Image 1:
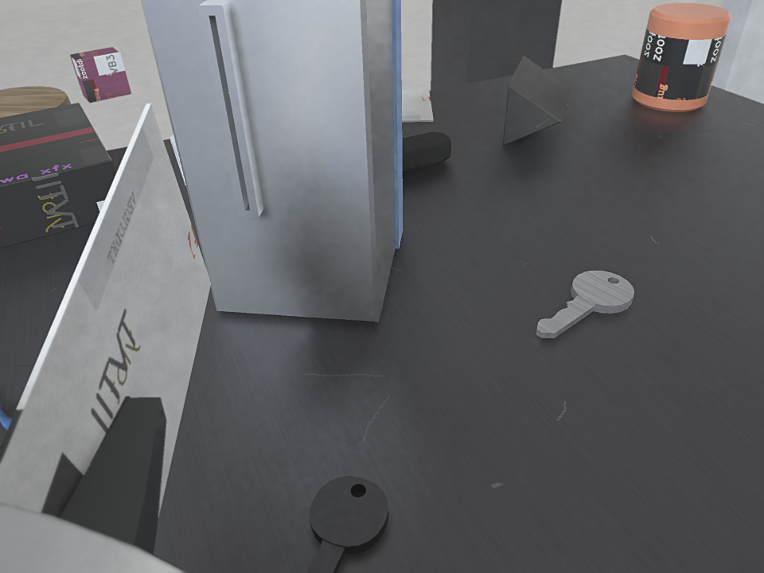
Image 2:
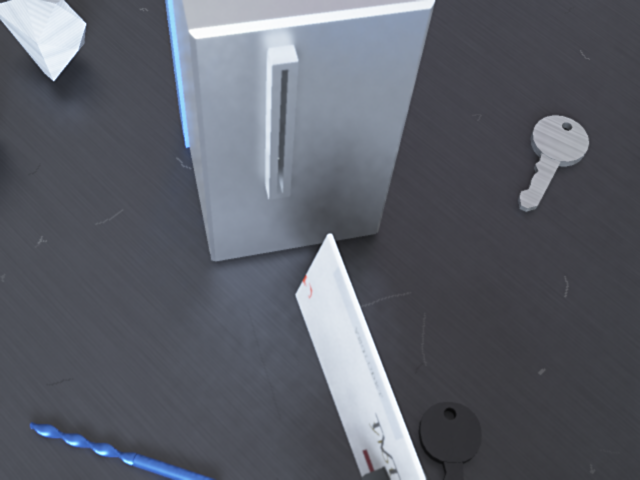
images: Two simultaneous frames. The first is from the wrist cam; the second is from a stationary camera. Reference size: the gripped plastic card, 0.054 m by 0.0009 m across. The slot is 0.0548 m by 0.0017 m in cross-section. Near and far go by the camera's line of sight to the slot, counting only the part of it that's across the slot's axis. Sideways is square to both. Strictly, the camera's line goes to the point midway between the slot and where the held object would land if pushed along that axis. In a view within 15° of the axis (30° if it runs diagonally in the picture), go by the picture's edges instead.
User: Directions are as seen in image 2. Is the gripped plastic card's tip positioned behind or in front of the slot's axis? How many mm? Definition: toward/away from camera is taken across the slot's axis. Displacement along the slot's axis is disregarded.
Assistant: behind, 5.6 mm
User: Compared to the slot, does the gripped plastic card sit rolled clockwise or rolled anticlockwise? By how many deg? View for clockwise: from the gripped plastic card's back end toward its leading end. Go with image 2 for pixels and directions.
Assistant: clockwise, 2°
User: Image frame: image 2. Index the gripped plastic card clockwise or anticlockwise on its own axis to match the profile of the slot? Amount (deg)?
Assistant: anticlockwise, 2°
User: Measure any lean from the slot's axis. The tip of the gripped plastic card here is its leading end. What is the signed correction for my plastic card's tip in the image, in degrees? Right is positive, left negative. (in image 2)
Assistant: 6°
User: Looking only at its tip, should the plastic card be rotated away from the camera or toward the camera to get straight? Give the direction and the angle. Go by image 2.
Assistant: Away from the camera, 14°
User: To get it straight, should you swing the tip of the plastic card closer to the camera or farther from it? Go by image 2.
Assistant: farther
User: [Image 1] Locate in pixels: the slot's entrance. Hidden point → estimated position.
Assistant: [231, 122]
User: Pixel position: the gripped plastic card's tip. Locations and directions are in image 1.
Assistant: [183, 205]
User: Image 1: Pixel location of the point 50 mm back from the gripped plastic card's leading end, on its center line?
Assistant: [127, 394]
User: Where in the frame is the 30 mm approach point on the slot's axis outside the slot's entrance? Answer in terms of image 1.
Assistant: [188, 171]
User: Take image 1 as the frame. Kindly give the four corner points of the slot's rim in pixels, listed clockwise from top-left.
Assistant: [209, 18], [215, 18], [249, 208], [244, 208]
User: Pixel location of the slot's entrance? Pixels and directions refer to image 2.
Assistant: [282, 138]
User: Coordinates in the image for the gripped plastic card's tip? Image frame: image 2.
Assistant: [311, 267]
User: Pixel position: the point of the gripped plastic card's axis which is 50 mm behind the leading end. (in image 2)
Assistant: [383, 460]
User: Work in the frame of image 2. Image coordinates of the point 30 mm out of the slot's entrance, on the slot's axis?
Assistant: [306, 234]
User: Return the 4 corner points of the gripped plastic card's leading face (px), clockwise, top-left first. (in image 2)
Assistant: [326, 236], [330, 235], [299, 292], [296, 293]
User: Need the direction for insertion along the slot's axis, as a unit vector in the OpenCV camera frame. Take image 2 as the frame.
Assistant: [-0.23, -0.86, 0.47]
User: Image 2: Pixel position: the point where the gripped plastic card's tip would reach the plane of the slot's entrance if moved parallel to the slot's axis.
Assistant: [281, 150]
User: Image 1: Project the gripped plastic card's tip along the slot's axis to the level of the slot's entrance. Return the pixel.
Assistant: [235, 142]
